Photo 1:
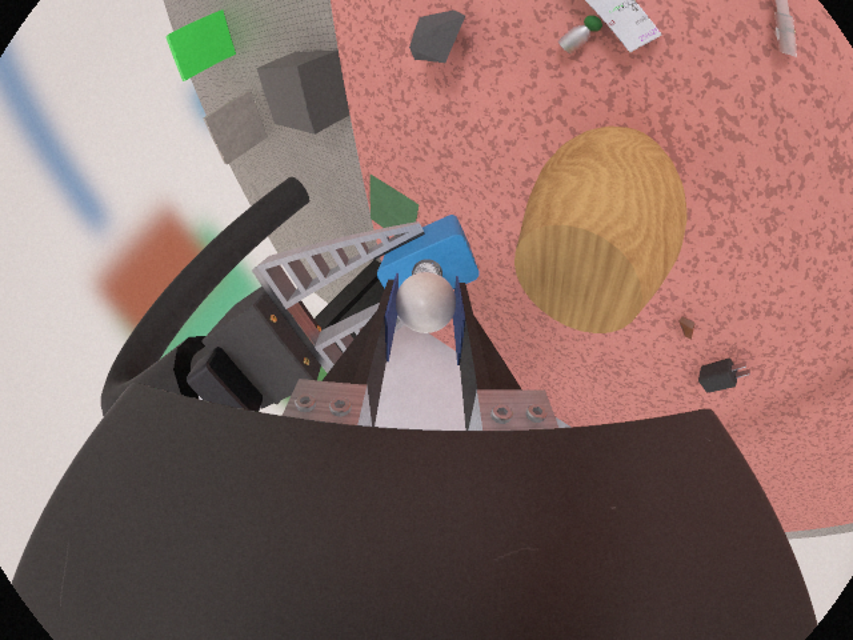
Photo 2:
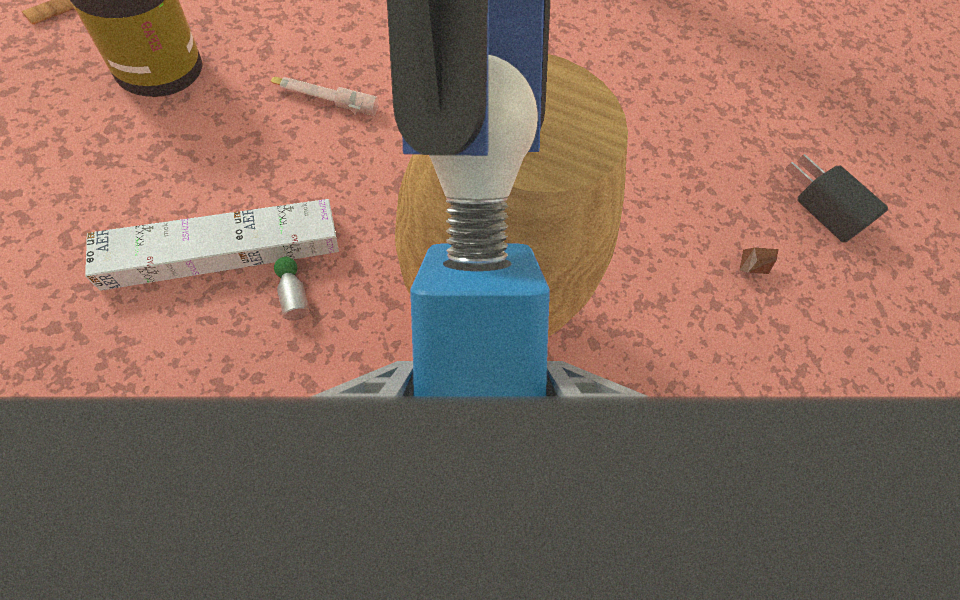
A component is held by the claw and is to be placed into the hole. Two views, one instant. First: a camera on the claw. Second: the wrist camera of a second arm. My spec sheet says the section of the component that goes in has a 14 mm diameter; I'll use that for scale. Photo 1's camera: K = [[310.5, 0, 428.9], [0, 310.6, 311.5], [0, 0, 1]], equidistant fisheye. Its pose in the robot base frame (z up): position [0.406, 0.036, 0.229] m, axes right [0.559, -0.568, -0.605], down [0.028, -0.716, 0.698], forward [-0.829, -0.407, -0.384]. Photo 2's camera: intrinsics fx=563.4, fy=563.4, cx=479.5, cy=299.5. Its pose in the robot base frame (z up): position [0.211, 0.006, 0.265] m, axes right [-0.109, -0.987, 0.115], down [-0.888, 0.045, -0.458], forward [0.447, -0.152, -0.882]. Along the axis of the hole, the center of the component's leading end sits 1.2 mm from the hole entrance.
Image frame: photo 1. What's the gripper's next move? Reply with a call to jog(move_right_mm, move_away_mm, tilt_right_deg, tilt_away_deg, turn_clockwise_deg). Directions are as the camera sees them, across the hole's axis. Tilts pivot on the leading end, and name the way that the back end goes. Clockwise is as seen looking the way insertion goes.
jog(0.0, 0.0, 0, 0, 0)
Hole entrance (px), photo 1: x=427, y=273
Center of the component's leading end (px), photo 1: x=427, y=274
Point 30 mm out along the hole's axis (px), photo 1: x=425, y=301
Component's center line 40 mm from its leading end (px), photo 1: x=425, y=315
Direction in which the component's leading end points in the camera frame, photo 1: [0.01, -0.50, 0.87]
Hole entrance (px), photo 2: x=477, y=263
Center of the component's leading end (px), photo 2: x=477, y=258
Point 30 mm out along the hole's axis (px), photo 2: x=477, y=124
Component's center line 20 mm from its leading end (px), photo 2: x=477, y=167
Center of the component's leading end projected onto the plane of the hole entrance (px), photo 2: x=477, y=263
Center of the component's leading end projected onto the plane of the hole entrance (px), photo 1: x=427, y=273

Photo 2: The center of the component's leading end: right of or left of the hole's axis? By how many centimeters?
0.00 cm

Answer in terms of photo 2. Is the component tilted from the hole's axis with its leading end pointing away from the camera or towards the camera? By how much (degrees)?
0°
